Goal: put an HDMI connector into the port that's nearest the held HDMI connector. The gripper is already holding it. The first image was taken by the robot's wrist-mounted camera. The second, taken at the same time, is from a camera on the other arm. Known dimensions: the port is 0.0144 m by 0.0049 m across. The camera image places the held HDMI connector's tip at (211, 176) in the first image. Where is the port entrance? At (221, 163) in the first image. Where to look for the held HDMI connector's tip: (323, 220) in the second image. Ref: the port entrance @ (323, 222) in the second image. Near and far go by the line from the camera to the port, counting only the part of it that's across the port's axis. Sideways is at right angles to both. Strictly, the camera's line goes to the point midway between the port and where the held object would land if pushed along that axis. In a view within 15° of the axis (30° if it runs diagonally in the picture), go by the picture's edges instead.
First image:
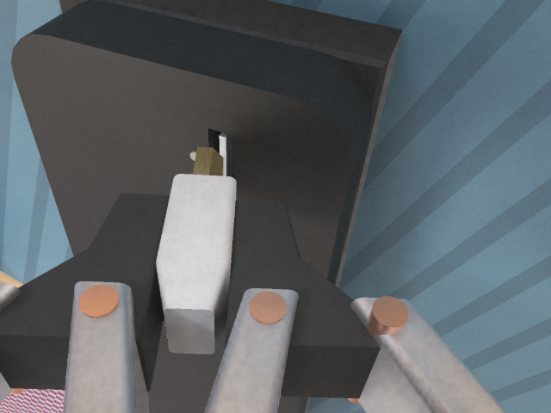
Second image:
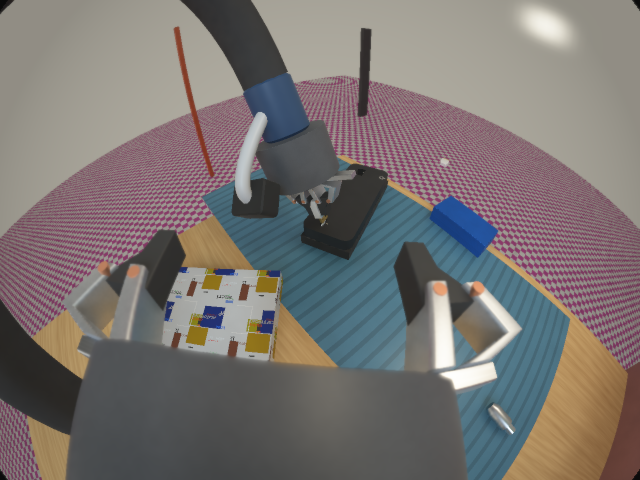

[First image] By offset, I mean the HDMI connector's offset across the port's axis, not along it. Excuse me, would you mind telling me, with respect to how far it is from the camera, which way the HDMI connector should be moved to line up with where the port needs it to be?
Nearer the camera

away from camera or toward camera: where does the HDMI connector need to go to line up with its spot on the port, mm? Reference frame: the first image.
toward camera, 1.0 mm

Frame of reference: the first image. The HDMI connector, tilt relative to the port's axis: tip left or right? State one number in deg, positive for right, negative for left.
-18

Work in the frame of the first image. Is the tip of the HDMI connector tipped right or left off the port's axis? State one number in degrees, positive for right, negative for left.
-18

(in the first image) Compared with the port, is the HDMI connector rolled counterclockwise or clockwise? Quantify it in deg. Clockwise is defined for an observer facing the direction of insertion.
Clockwise, 1°
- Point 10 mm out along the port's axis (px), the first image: (196, 196)
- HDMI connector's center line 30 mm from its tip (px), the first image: (192, 316)
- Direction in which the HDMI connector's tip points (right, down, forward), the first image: [0.00, -0.70, 0.71]
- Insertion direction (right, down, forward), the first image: [0.35, -0.64, 0.68]
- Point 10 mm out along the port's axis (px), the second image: (323, 216)
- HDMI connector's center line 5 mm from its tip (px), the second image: (322, 217)
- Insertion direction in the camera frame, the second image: [0.02, 0.68, 0.74]
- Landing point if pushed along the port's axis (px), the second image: (323, 222)
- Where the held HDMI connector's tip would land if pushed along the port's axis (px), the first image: (218, 166)
